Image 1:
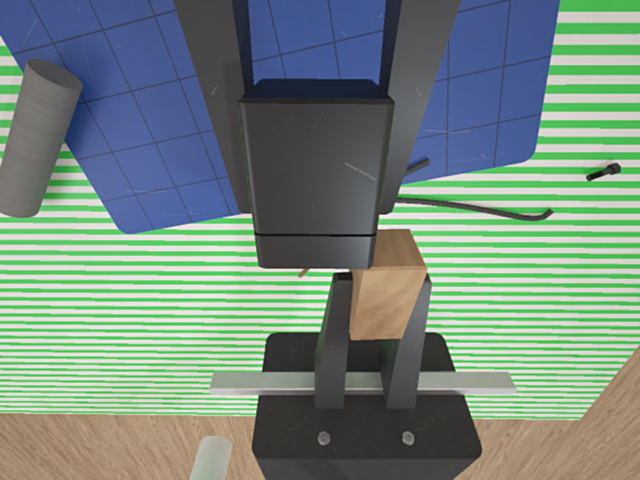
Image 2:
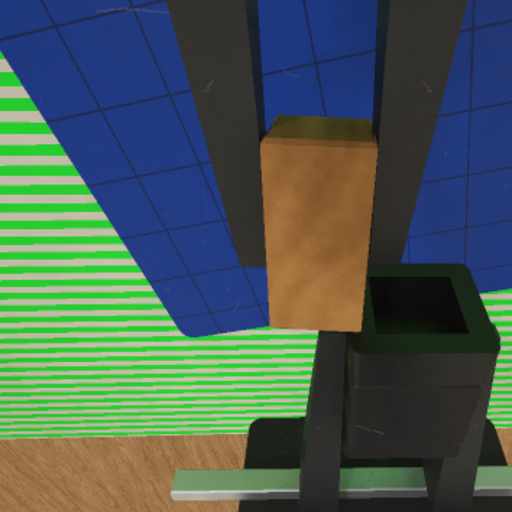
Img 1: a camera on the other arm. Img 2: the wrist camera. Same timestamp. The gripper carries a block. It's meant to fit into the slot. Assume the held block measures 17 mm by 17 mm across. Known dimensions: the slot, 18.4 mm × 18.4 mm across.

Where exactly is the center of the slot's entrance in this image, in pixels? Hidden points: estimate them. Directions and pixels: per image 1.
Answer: x=315, y=237
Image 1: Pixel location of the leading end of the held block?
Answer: x=389, y=246
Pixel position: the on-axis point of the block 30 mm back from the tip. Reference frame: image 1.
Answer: x=373, y=311
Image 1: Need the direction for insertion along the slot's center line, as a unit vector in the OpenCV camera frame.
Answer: [0.01, -0.82, -0.57]
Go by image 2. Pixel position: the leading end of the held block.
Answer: x=317, y=307
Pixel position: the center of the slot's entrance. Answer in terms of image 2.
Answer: x=415, y=303
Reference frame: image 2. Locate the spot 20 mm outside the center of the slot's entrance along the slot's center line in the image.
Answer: x=432, y=219
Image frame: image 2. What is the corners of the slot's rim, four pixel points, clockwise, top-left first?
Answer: x=368, y=276, x=449, y=276, x=469, y=334, x=376, y=334
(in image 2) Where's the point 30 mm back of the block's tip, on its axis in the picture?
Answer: x=321, y=155
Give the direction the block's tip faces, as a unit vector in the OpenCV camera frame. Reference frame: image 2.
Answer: [-0.04, 0.81, 0.59]
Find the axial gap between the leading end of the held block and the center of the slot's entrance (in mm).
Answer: 1.2 mm
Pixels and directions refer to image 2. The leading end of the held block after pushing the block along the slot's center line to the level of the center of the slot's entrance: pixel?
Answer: x=317, y=311
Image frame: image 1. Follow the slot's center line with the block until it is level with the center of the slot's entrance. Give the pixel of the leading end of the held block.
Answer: x=389, y=242
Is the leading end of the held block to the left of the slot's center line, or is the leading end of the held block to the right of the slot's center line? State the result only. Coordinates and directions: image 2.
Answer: left
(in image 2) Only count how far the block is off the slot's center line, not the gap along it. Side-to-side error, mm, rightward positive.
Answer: -20.0 mm
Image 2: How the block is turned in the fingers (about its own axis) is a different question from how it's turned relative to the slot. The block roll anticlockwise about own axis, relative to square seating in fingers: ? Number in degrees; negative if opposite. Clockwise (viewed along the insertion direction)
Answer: -3
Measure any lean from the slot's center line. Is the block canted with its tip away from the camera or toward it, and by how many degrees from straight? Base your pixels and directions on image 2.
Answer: Tip toward the camera, 7°
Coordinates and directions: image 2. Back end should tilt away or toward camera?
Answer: toward
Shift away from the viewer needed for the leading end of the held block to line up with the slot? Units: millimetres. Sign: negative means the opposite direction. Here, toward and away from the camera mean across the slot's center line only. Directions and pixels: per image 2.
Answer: 5.6
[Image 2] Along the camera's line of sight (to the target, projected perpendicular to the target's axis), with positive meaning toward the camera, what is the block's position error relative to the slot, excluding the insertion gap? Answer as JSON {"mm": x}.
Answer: {"mm": 5.6}
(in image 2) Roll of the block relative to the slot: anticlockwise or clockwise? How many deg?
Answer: clockwise, 3 degrees
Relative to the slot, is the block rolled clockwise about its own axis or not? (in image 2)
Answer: yes
